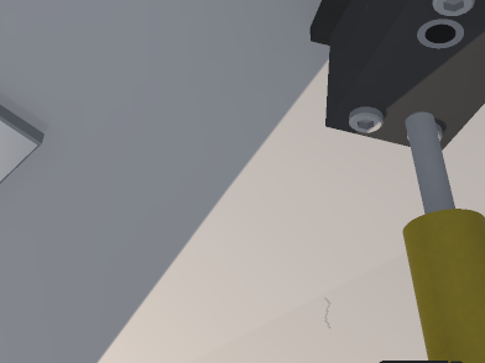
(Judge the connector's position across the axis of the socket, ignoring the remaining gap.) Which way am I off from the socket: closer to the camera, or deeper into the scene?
Deeper into the scene.
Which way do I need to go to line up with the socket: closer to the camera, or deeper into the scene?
Closer to the camera.
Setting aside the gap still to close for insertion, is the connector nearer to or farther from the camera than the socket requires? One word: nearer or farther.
farther
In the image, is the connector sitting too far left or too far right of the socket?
Left
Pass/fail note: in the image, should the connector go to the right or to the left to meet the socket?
To the right
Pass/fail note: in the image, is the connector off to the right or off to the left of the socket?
Off to the left
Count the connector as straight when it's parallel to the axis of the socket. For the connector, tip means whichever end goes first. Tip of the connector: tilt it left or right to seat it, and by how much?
Right by 10°
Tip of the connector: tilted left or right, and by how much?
Left by 10°
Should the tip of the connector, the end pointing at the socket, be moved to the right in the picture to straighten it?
Yes
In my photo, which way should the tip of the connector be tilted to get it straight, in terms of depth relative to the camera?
Away from the camera
